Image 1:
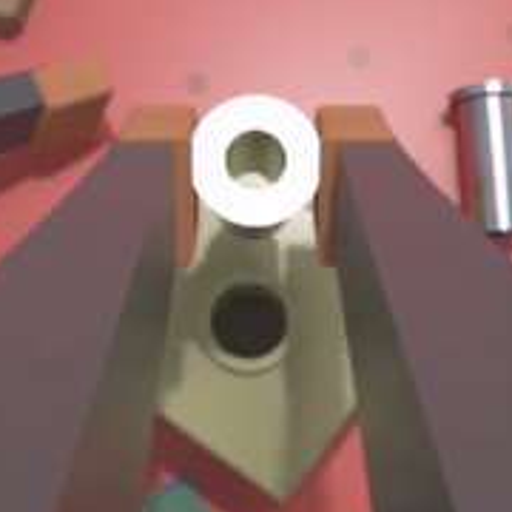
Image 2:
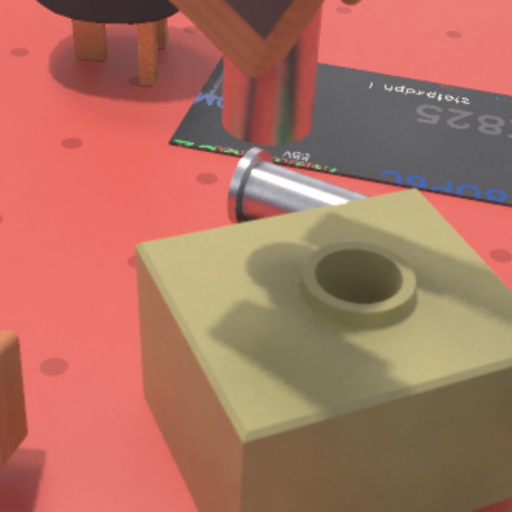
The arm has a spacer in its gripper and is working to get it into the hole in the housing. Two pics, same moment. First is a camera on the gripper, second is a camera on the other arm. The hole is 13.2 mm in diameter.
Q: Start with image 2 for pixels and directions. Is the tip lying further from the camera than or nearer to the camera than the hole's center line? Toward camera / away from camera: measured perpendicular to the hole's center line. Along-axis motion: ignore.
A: further
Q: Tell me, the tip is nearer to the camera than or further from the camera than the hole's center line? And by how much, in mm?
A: further, 8 mm
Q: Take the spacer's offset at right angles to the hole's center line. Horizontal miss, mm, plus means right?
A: -15 mm
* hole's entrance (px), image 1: [249, 321]
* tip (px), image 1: [253, 200]
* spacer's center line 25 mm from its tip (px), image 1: [255, 166]
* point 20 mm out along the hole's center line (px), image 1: [248, 311]
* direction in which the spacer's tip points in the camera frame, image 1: [-0.01, 0.21, 0.98]
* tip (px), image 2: [266, 122]
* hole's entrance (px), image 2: [358, 275]
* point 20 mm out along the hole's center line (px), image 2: [375, 157]
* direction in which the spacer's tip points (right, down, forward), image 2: [-0.08, 0.72, 0.69]
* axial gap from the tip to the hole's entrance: 19 mm
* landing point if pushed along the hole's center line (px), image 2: [261, 233]
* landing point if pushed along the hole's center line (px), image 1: [253, 220]
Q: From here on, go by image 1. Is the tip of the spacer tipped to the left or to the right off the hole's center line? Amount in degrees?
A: left, 1°
